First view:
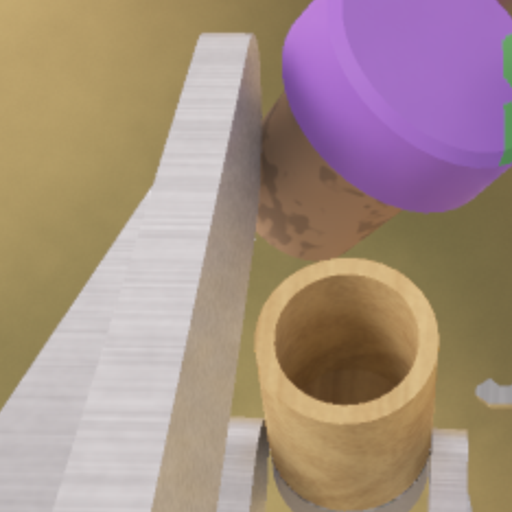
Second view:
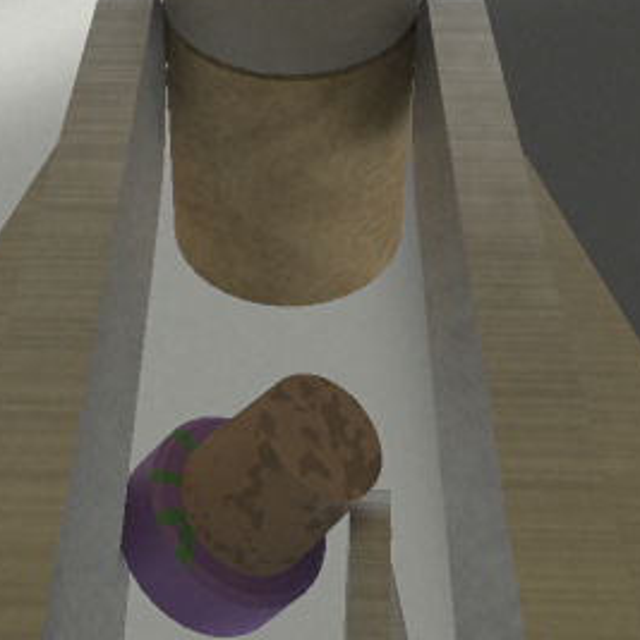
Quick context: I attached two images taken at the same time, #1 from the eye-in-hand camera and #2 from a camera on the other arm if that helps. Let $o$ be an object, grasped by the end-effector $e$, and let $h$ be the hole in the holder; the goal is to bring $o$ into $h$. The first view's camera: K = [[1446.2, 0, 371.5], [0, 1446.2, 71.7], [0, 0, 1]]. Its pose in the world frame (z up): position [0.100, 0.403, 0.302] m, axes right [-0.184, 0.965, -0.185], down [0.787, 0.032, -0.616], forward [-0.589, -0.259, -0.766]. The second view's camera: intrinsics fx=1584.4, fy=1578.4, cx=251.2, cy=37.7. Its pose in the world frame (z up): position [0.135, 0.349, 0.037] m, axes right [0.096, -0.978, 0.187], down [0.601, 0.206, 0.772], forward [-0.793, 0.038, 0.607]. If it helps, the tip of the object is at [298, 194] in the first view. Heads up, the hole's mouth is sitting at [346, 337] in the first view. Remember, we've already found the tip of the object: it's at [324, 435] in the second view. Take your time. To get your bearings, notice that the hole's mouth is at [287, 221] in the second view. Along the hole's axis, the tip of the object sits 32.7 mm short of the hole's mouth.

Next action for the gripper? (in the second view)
Swing the object's tail end 32° to the right and 3° toward the viewer, pivoting on its tip. Move the object 4 mm to the left and 1 mm away from the viewer. Then push it straight in.
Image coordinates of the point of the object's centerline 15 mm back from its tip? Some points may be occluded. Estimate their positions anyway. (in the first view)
[374, 119]
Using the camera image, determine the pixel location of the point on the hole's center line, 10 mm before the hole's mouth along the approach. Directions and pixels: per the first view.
[345, 297]
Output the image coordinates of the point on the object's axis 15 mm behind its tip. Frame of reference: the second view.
[254, 496]
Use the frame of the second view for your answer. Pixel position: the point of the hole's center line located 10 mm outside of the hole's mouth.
[286, 290]
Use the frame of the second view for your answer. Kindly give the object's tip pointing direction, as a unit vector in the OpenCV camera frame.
[0.52, -0.63, -0.58]
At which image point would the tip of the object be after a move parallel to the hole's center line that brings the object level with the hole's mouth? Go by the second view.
[332, 227]
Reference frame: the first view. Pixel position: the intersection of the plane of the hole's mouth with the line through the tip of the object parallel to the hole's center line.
[310, 340]
